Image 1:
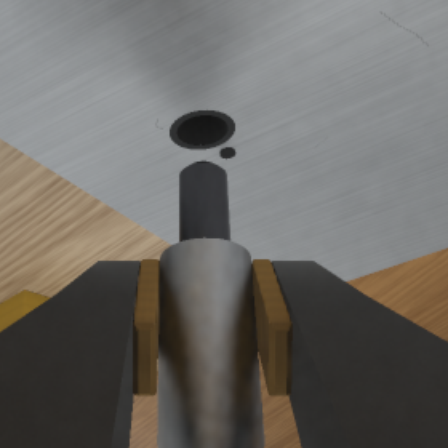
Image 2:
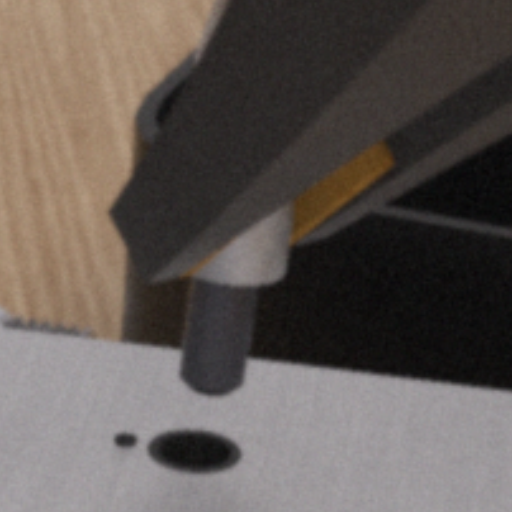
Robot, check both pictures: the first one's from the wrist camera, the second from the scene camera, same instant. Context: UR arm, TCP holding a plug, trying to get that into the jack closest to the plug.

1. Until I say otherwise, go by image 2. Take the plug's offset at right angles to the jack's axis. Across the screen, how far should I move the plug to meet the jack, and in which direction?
1 mm to the left
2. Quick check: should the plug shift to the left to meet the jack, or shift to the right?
It should shift to the left.
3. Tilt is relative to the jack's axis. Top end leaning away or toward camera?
away
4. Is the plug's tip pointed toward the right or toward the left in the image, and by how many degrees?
Toward the left, 3°
